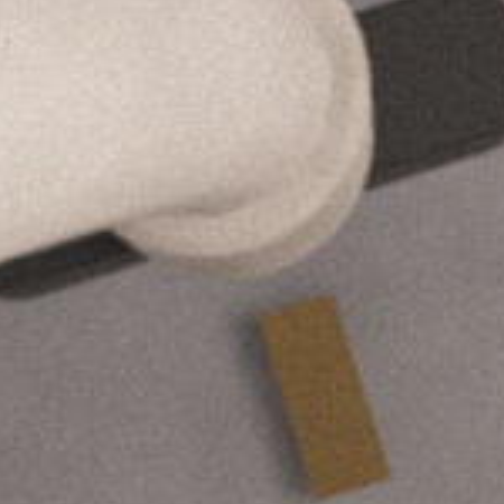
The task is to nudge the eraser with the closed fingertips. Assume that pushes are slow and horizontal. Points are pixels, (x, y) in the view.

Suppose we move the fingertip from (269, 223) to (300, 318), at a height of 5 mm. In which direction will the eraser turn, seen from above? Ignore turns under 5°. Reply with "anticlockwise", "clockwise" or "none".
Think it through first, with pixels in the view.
In the view, it goes mostly down.
The center of mass is at (325, 397).
The push's line passes through the center of mass.
Pushing down, through the center of mass, slides it with almost no turn.
Answer: none
